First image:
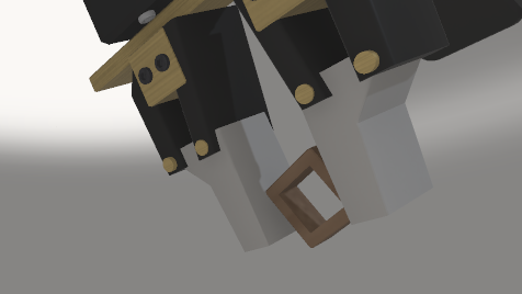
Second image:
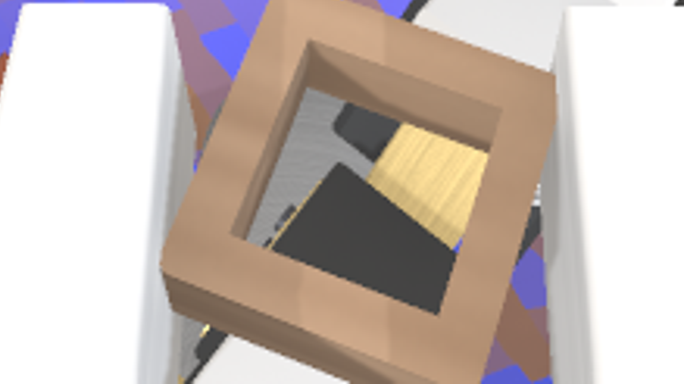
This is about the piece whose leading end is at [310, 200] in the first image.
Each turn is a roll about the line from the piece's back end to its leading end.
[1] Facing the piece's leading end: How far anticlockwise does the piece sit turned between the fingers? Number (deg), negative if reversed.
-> 20
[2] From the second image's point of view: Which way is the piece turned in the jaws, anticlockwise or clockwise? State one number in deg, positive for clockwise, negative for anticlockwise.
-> 20
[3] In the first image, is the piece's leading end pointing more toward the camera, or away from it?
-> Toward
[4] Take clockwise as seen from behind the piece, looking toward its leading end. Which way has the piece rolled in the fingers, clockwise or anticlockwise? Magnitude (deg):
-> Clockwise, 20°
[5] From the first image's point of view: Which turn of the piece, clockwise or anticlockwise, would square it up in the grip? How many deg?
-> Clockwise, 20°
